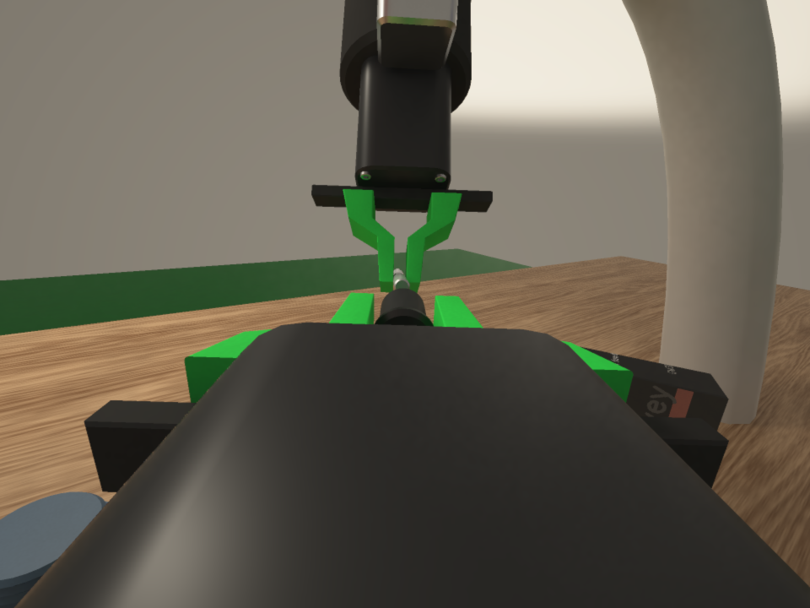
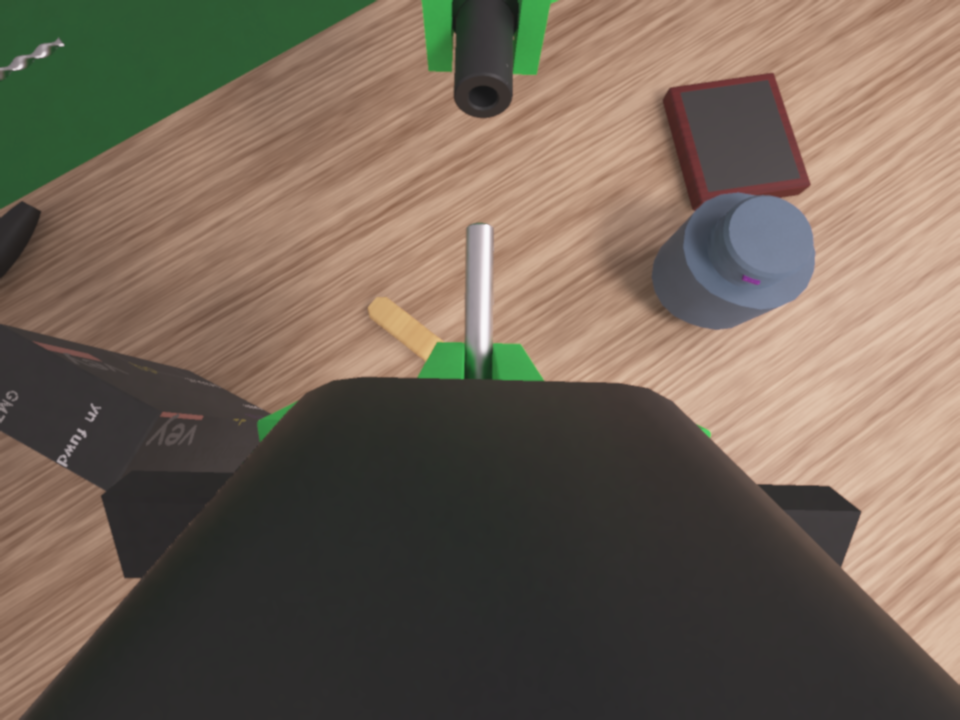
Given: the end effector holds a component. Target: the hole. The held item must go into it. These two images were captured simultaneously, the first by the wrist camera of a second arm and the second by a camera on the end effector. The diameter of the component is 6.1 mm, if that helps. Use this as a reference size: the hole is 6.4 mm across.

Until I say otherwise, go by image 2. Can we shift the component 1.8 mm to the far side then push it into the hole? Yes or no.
No. That move goes the wrong way. Tilt the component's rear end 10.6 degrees to the near side, pivoting on its leading end. Move the component 1.8 mm to the near side. Then slide it straight in.
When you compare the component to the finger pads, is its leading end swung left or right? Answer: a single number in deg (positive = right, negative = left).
-0.8
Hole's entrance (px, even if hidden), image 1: [402, 308]
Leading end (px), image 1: [401, 286]
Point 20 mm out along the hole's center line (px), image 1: [402, 289]
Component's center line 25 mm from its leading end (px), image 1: [400, 281]
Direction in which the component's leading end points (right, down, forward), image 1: [0.02, 0.13, -0.99]
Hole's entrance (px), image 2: [483, 98]
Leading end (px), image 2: [479, 226]
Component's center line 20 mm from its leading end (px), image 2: [478, 319]
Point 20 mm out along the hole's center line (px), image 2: [481, 179]
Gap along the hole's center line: 30.0 mm
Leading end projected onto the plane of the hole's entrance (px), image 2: [482, 104]
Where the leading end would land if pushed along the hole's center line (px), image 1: [402, 314]
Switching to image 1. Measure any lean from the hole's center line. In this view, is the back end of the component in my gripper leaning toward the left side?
Yes
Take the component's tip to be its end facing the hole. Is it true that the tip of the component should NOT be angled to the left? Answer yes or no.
no
